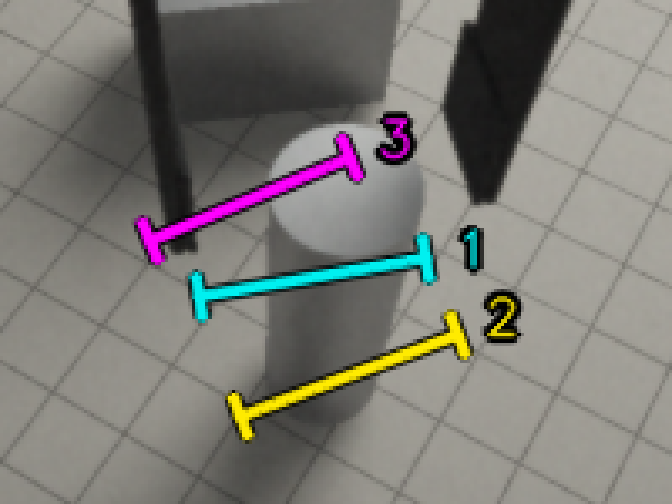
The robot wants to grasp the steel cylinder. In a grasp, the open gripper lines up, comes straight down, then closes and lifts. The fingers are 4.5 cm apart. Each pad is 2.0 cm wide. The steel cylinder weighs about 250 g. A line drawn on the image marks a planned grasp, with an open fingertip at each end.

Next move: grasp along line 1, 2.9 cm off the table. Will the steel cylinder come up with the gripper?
Yes
